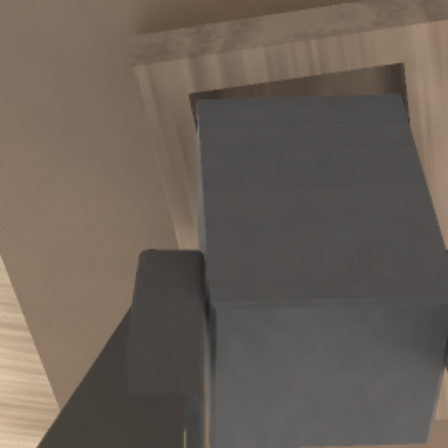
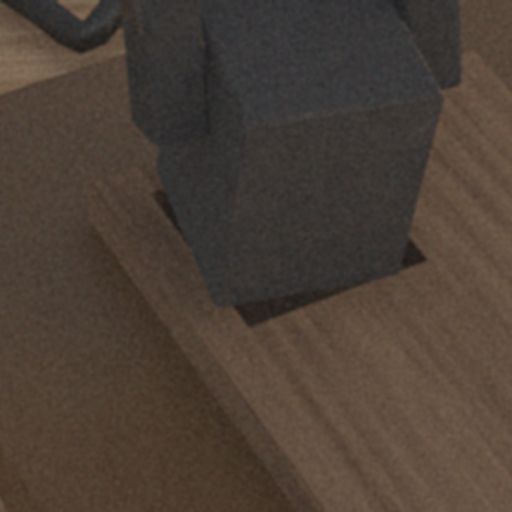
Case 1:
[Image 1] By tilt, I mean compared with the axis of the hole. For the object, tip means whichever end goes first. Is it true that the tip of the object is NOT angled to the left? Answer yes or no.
no

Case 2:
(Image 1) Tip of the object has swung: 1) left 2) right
1

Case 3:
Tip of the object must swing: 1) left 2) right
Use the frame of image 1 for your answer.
2

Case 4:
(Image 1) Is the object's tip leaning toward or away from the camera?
It's leaning toward the camera.

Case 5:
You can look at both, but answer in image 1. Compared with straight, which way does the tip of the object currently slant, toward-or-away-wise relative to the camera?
Toward the camera

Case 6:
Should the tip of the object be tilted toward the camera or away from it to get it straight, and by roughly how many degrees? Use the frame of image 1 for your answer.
Away from the camera, 3.2°

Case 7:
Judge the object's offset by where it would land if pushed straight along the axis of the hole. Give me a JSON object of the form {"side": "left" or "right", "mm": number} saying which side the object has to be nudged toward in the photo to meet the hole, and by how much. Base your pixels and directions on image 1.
{"side": "right", "mm": 2.5}

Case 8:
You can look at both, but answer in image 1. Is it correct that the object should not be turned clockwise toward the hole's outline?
Yes
